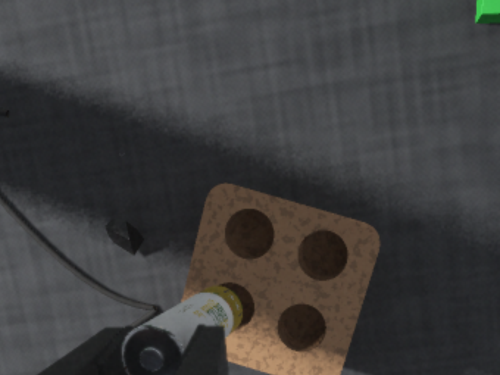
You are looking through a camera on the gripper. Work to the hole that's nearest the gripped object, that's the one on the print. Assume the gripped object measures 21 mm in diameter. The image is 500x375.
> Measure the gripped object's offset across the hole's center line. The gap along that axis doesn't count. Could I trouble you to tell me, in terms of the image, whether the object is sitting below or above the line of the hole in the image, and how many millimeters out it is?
Above, 2.6 mm
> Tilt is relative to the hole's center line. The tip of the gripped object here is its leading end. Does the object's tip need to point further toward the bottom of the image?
Yes
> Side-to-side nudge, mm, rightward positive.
-1.2 mm
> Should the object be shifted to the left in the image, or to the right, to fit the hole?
It should be shifted to the left.
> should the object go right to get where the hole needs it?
no
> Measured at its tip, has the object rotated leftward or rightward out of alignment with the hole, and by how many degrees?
Rightward, 4°
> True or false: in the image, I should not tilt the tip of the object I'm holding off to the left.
False
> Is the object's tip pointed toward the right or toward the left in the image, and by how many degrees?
Toward the right, 4°
